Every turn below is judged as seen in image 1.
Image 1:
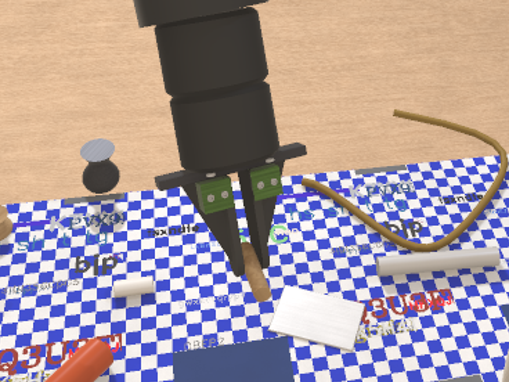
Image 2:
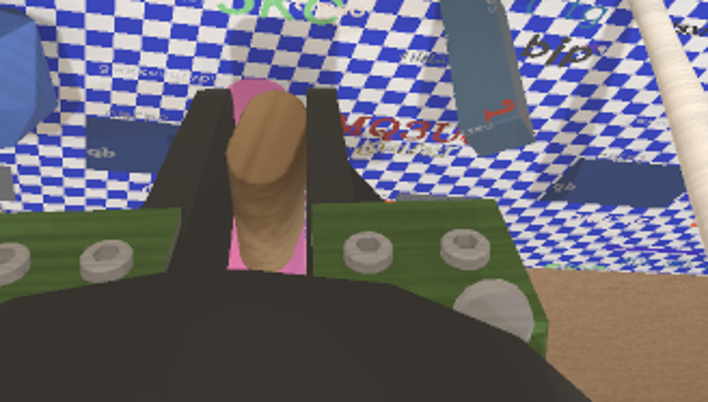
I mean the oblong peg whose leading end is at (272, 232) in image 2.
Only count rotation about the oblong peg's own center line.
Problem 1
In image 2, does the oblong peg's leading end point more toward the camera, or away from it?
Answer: away
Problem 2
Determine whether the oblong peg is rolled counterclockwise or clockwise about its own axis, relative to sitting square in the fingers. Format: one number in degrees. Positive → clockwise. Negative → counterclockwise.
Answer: -20
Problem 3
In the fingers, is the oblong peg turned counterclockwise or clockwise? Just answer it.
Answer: counterclockwise
